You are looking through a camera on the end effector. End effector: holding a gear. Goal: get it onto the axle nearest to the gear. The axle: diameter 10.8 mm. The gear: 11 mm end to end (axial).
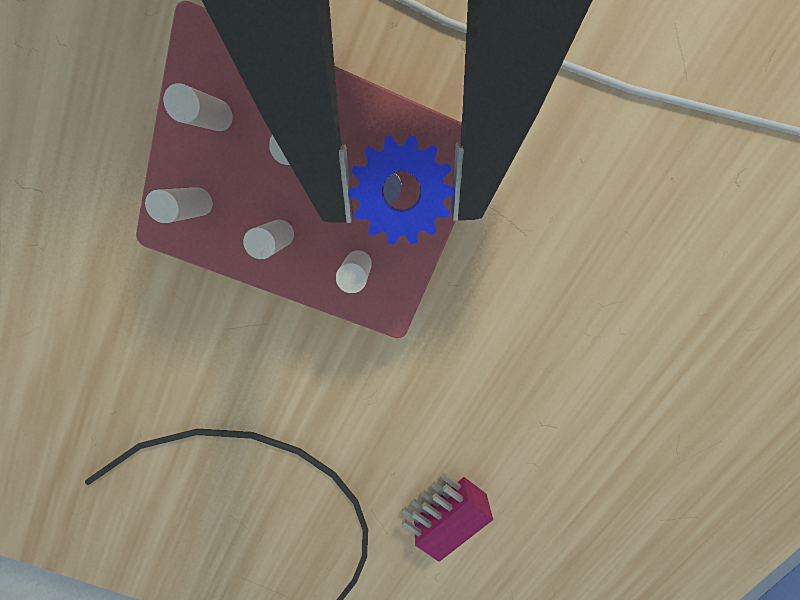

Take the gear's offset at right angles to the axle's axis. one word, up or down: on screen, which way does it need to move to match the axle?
up
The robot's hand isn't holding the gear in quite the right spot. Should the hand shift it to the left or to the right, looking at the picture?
It should shift it to the left.
